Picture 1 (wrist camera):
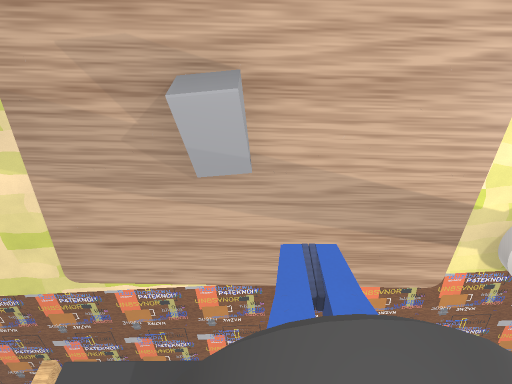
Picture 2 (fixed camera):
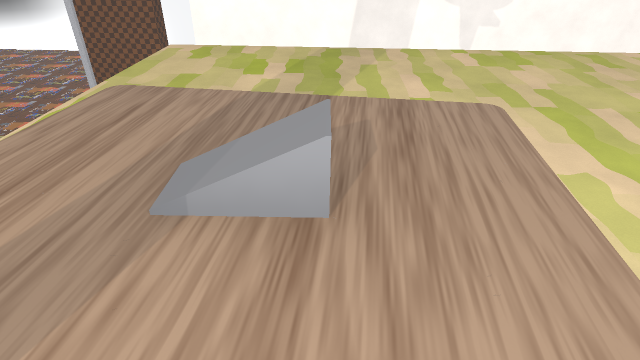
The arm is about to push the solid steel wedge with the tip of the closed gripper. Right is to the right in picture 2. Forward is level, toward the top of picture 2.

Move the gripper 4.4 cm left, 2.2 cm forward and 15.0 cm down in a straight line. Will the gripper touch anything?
No
